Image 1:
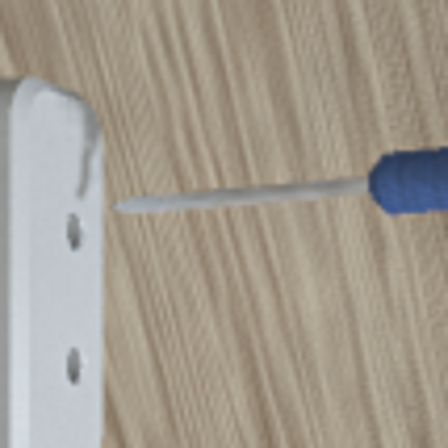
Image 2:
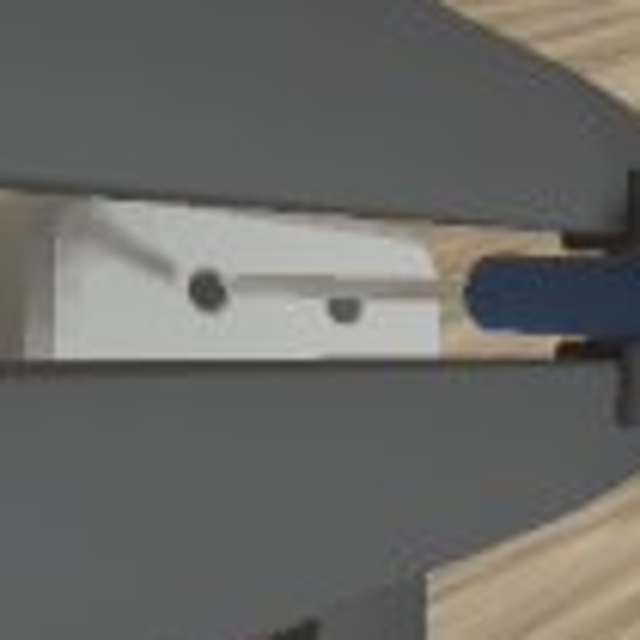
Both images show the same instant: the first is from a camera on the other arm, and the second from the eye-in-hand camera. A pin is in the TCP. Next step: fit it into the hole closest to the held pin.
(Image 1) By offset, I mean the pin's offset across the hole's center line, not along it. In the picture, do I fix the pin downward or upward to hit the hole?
Fix it downward in the picture.
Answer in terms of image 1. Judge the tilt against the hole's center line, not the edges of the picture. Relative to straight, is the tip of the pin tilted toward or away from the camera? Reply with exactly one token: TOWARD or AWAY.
AWAY
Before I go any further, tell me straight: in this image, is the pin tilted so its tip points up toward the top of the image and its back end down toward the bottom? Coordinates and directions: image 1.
No
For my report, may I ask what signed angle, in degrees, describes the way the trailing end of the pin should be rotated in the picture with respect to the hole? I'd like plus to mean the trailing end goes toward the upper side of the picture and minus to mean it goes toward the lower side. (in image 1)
-4°
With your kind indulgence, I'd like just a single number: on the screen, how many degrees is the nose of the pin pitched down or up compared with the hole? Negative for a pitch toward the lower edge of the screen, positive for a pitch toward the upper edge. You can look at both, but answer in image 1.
-4°
